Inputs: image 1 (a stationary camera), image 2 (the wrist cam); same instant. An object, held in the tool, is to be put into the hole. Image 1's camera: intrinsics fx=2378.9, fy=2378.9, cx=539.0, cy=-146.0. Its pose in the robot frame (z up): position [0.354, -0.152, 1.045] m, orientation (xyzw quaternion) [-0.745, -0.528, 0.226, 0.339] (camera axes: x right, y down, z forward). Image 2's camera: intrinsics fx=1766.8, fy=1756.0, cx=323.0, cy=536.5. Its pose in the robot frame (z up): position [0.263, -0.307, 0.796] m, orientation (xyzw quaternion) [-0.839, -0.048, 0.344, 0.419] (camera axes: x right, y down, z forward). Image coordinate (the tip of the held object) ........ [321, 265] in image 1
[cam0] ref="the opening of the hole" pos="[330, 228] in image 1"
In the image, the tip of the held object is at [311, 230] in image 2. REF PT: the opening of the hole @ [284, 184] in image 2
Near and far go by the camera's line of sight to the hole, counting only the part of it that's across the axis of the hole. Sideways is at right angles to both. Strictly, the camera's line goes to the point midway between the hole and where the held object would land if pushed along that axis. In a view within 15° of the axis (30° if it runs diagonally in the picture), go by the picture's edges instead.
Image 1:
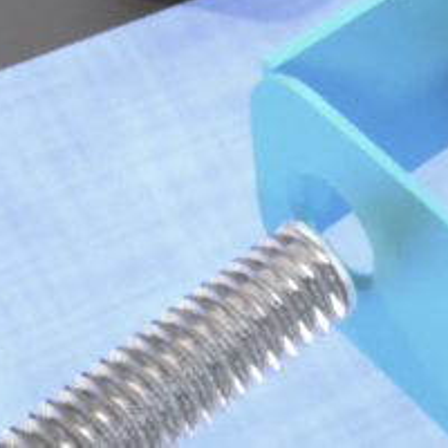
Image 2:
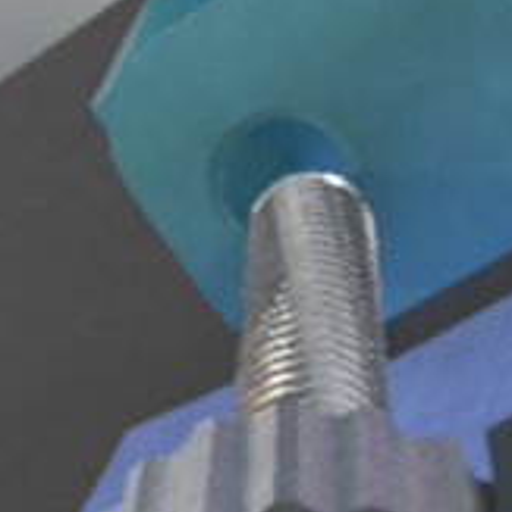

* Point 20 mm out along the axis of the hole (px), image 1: [236, 292]
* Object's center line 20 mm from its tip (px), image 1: [231, 333]
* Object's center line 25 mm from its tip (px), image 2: [311, 292]
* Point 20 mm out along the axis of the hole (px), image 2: [276, 230]
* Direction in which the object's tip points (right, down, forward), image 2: [0.00, -0.51, 0.86]
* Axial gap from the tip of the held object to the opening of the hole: 2.3 mm
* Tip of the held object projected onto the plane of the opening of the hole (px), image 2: [312, 225]
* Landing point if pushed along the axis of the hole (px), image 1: [332, 258]
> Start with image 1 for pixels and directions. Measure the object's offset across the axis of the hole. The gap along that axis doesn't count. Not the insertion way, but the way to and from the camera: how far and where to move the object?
6.7 mm closer to the camera
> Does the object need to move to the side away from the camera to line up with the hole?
No
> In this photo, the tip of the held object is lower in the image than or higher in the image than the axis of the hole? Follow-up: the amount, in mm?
4.3 mm lower
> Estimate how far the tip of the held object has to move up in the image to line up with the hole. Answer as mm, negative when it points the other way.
4.3
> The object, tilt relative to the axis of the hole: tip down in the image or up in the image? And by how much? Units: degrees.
3° up
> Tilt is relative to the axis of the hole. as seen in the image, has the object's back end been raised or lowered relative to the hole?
it's been lowered.
